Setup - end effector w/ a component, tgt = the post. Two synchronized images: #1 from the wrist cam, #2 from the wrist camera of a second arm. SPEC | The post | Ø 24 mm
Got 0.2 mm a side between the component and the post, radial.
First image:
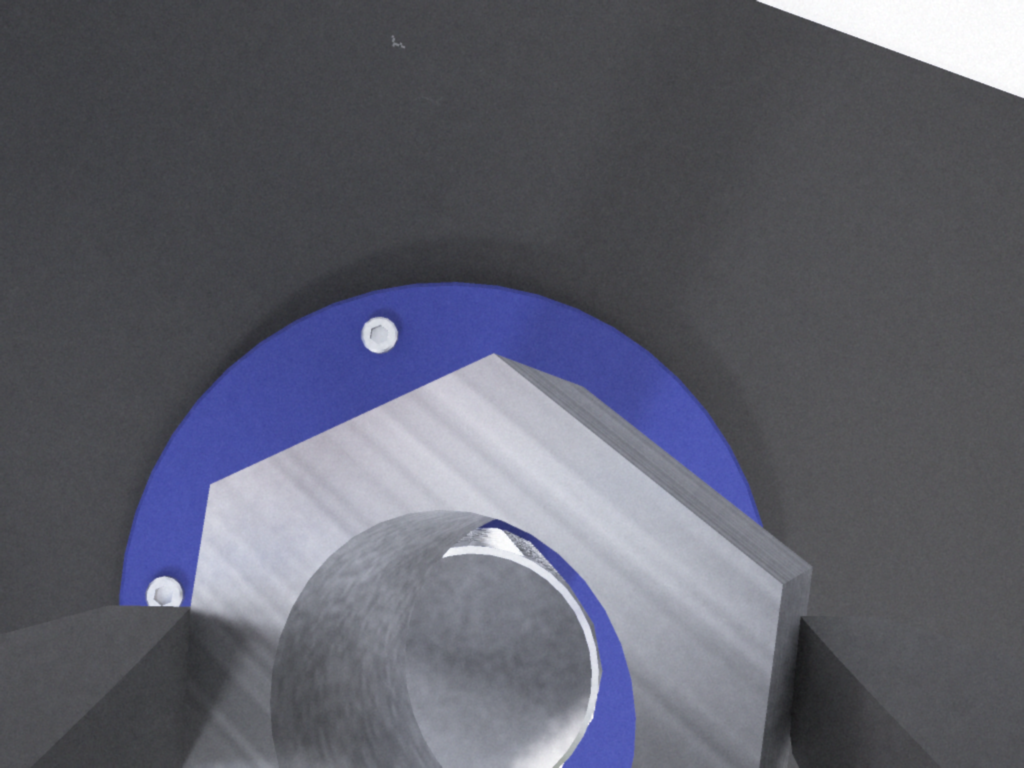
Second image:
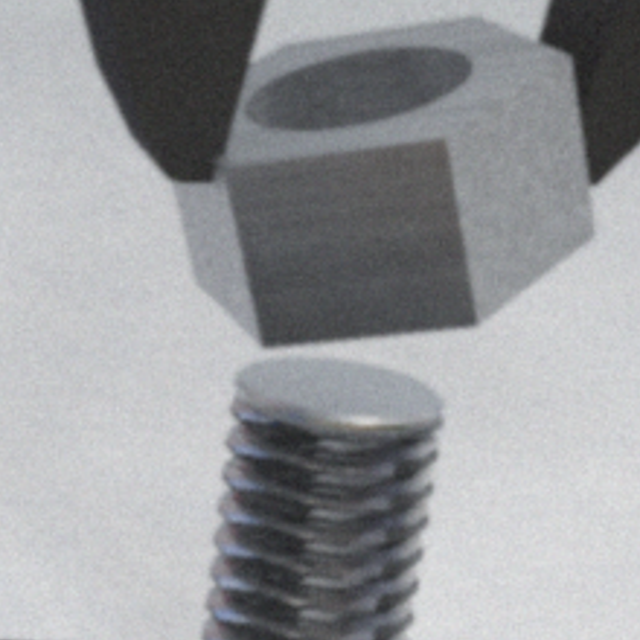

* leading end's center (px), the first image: x=545, y=665
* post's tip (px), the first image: x=472, y=674
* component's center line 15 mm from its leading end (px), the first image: x=474, y=695
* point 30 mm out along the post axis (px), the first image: x=460, y=748
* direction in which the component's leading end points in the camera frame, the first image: [0.34, 0.11, 0.93]
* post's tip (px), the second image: x=339, y=385
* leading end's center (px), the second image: x=390, y=262
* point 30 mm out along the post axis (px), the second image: x=377, y=113
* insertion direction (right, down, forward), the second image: [-0.10, 0.95, 0.28]
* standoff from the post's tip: 13.1 mm
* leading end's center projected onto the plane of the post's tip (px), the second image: x=373, y=376
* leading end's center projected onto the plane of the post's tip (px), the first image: x=539, y=644
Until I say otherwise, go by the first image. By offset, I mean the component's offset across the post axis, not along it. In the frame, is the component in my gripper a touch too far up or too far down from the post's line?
up
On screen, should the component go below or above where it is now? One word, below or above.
below
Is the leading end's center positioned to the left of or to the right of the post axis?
right
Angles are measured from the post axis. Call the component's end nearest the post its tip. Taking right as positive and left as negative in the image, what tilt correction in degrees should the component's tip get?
-20.6°
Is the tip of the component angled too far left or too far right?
Too far right
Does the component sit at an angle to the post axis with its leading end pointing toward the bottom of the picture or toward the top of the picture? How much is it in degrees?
down, 0.2 degrees
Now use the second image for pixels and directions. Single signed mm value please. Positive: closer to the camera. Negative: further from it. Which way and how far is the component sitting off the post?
-5.6
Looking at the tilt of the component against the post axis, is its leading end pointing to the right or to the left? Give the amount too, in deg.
right, 17.2 degrees
